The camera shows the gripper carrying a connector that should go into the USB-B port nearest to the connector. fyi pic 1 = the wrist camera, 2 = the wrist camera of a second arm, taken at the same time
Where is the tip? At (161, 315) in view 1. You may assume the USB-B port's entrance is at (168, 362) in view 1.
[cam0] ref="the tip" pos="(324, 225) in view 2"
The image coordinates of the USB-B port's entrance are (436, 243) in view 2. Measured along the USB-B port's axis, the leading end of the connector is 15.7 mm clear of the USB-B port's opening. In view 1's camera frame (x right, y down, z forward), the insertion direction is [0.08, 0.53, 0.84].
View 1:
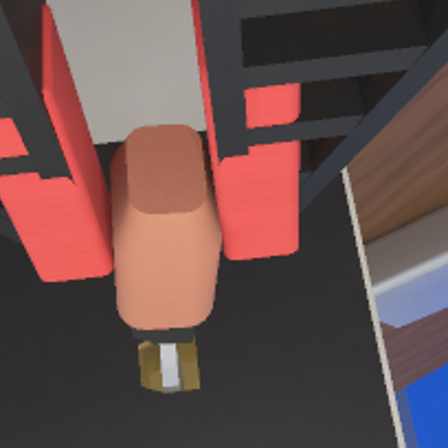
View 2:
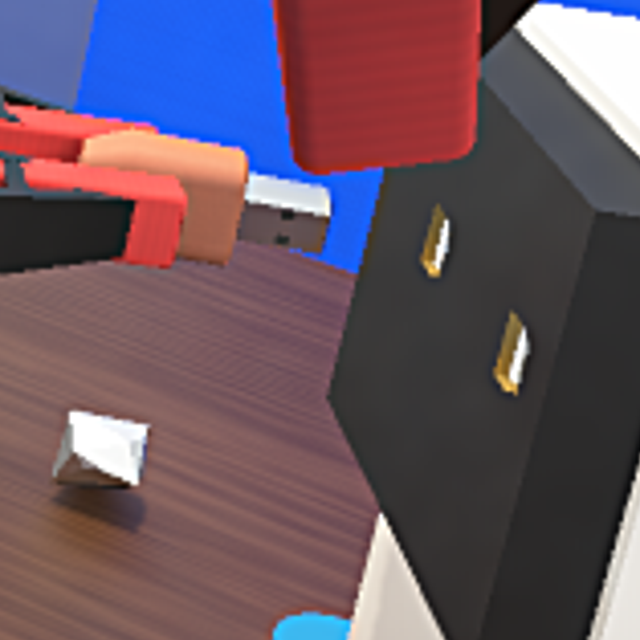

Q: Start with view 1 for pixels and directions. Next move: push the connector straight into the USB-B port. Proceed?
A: Not yet. Swing the connector's tail end 7.3° to the left, pivoting on its tip. Move the connector 0.8 mm to the left. Then guide it straight in.
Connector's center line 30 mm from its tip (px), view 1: (165, 187)
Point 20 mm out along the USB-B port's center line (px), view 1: (150, 301)
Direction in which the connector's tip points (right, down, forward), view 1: [-0.05, 0.54, 0.84]
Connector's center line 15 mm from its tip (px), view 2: (214, 204)
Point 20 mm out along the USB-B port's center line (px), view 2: (294, 223)
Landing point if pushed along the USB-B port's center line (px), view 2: (435, 240)
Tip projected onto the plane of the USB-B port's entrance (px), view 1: (174, 361)
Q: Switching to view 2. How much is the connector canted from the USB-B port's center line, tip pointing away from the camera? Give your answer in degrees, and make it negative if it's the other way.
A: -7.0
